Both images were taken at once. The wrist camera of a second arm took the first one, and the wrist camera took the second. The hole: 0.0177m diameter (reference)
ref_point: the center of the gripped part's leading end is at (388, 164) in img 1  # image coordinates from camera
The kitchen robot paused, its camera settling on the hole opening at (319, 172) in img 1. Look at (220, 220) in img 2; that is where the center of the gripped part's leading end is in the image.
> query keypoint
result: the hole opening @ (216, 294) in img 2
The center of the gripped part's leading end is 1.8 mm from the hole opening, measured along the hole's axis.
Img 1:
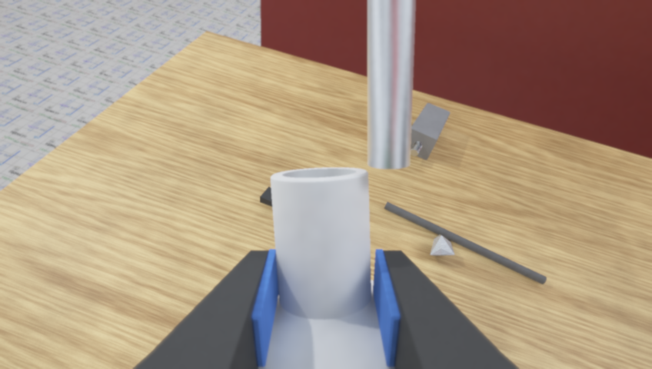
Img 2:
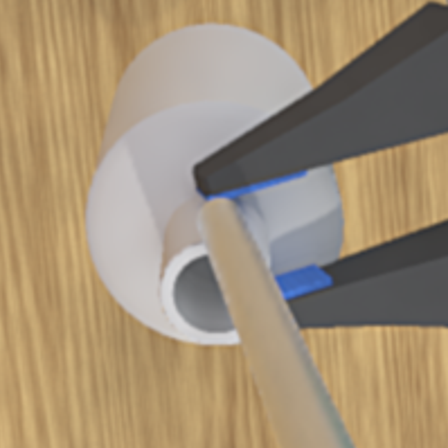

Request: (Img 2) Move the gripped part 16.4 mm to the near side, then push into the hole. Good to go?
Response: No. That move goes the wrong way. Swing the gripped part's back end 7° left and 2° to the far side, pivoting on its tip. Shift the gripped part 16.4 mm to the far side. Then guide it straight in.
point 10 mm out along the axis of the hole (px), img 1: (317, 130)
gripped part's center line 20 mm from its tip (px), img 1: (390, 69)
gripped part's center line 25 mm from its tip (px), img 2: (237, 260)
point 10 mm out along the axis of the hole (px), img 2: (216, 313)
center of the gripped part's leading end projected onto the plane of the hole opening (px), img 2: (220, 217)
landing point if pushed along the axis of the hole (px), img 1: (388, 172)

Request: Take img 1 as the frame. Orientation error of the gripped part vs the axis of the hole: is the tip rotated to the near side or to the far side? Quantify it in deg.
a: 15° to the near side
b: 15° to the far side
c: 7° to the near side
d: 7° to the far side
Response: d

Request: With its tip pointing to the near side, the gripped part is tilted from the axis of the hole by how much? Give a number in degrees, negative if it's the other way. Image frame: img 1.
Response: -7
